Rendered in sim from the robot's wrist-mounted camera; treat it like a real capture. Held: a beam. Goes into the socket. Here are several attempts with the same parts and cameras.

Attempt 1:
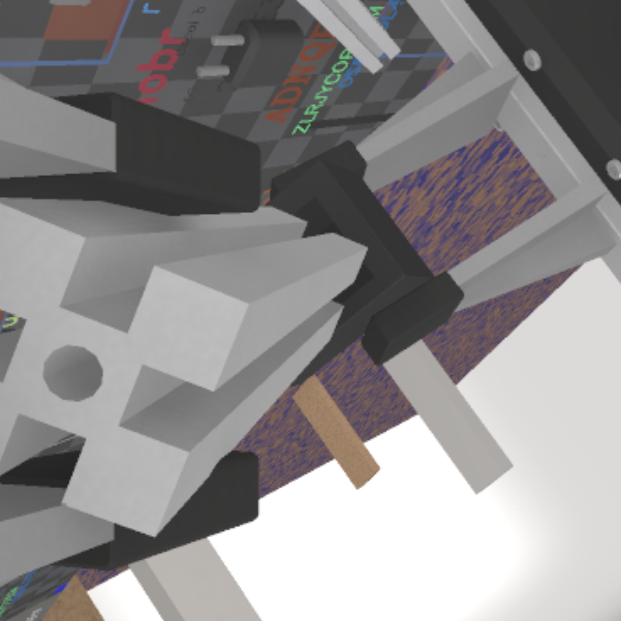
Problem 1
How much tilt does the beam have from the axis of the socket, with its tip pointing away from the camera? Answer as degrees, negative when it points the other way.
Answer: 16
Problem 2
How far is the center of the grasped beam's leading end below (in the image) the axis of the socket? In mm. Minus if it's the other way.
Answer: 1
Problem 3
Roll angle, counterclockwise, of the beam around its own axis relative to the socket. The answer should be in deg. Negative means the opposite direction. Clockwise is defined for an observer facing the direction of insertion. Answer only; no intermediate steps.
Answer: 29
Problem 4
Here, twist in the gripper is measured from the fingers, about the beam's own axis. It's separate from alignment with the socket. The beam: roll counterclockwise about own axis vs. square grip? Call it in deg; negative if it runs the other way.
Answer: -23
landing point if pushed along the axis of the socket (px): (311, 274)
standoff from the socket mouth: 5 mm

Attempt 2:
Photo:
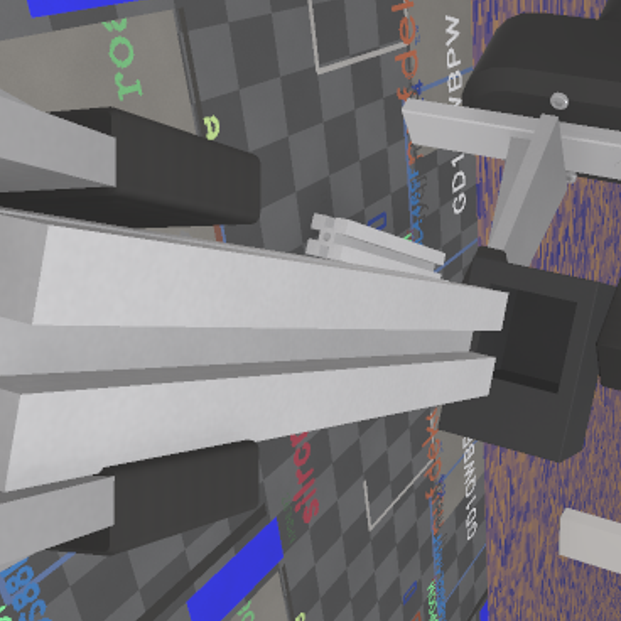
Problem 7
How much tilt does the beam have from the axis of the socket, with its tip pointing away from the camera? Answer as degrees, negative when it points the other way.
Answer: 0
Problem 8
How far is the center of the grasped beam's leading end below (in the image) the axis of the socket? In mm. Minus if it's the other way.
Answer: -1
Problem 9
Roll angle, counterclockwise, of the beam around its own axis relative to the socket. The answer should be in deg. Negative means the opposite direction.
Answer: 1
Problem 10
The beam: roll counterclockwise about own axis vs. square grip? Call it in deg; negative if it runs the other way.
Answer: -12
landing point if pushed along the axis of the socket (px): (495, 333)
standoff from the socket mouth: 26 mm

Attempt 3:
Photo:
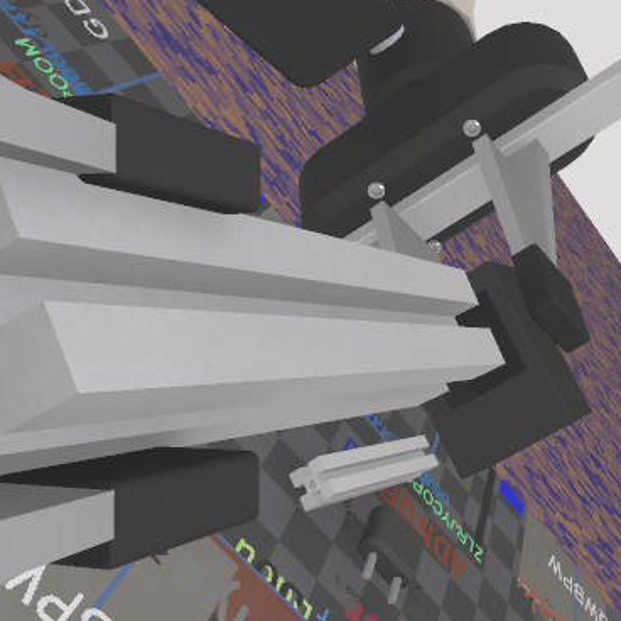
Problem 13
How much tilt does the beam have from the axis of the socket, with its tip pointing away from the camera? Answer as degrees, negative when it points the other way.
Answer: 1
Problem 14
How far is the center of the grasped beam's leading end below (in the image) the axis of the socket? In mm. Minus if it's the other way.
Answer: -3
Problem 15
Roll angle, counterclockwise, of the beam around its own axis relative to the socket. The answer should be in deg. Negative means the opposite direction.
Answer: -4
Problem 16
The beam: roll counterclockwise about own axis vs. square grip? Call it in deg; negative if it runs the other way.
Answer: 26
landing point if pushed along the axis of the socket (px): (486, 338)
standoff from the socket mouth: 27 mm

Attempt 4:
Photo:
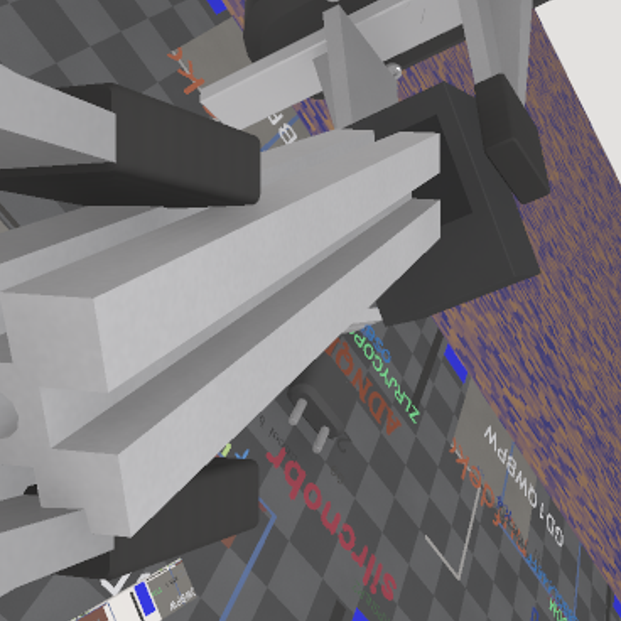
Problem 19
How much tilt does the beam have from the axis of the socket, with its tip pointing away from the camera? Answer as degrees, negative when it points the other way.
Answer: 9
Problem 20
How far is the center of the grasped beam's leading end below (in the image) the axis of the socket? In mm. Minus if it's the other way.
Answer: 1
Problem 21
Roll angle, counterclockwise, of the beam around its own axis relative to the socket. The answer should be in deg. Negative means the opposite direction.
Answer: -25
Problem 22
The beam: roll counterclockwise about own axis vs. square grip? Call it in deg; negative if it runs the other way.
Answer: -4
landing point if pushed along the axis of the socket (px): (401, 186)
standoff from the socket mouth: 6 mm

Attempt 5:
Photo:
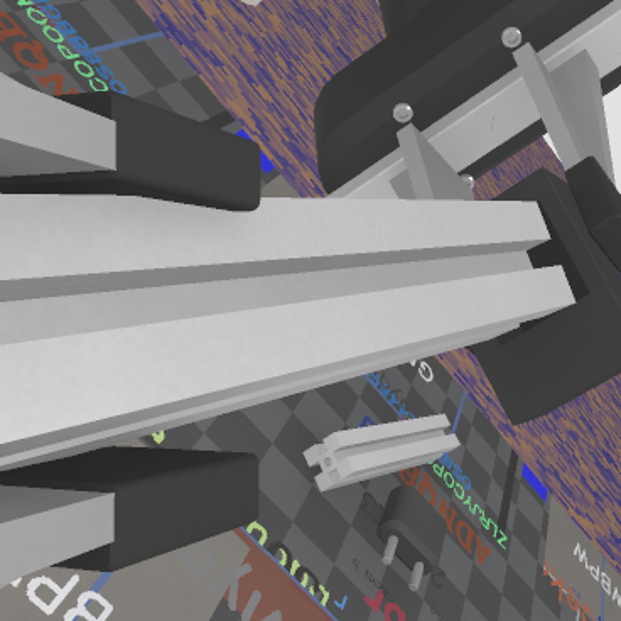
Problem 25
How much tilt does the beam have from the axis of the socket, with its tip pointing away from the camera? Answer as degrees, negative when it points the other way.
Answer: -8
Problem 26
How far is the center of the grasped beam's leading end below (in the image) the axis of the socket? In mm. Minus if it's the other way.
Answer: 0
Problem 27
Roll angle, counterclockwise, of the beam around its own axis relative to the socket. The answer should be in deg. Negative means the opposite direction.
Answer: -9
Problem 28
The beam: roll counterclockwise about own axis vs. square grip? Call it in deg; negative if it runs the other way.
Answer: 20
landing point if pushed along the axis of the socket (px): (518, 273)
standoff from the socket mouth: 4 mm

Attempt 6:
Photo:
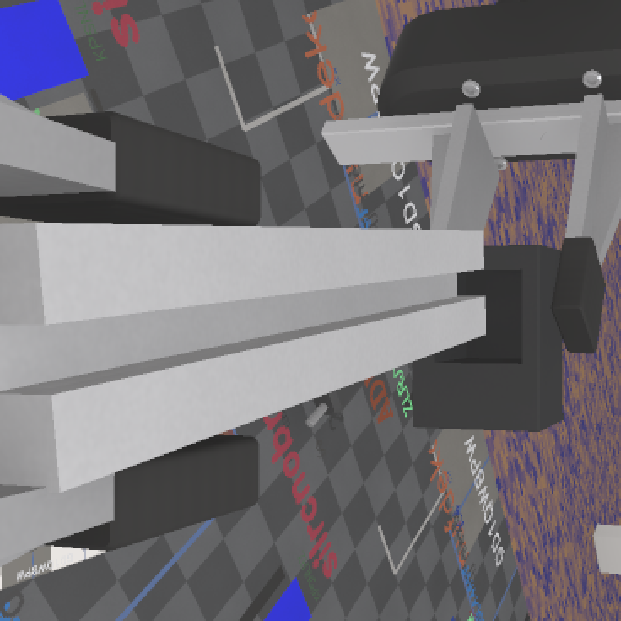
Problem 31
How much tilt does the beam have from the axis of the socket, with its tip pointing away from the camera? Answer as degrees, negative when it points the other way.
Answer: 2
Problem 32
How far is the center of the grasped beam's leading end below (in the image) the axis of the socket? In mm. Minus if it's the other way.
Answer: -7
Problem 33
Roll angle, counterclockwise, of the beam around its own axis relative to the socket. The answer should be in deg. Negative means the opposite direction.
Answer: 0
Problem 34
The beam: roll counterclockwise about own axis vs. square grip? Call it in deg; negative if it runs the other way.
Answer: 0
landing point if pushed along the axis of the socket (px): (475, 286)
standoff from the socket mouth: 22 mm

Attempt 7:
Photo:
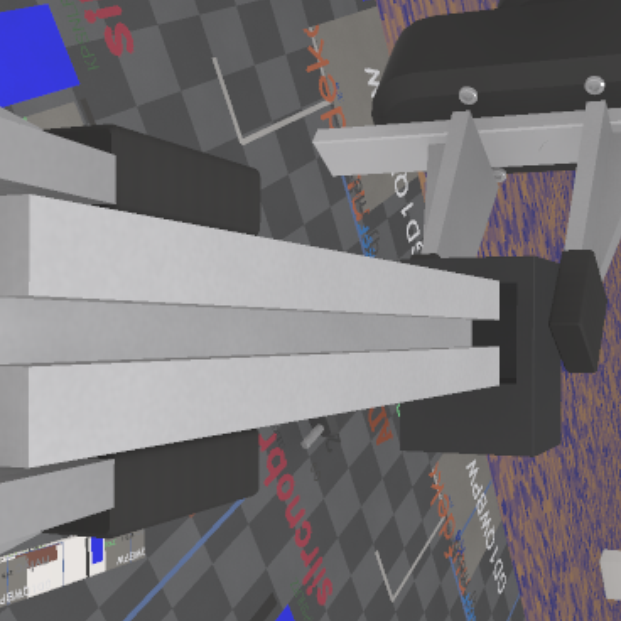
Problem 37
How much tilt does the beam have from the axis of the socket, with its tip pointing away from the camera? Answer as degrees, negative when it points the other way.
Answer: 0
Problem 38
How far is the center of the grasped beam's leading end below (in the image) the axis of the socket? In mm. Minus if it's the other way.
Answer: 0
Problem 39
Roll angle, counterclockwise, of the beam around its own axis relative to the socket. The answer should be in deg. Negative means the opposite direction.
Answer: 0
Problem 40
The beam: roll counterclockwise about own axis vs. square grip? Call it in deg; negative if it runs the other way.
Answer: 0
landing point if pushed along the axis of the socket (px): (469, 333)
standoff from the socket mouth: 10 mm

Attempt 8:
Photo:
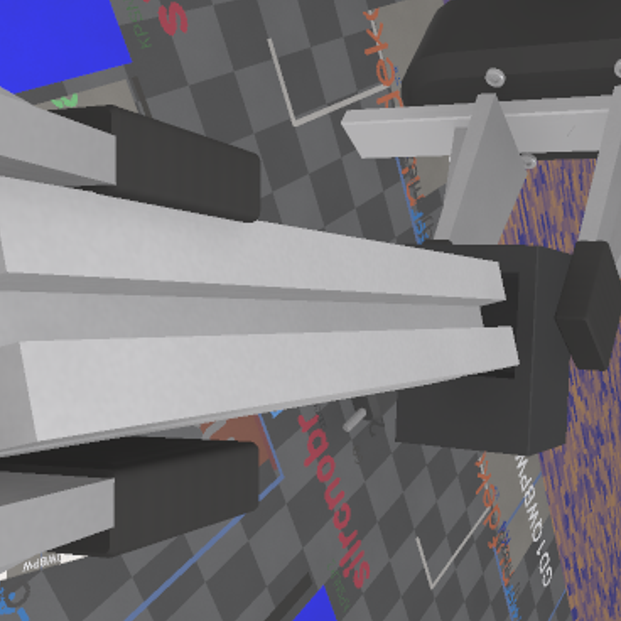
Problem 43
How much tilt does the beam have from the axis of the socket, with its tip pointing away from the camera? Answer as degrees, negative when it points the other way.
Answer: 3
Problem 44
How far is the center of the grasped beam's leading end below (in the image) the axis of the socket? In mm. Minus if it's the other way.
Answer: 0
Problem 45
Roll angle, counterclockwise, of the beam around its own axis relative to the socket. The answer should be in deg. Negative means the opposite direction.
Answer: 15
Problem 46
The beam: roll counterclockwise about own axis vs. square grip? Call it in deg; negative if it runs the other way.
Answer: 12
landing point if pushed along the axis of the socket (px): (469, 324)
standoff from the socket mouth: 3 mm
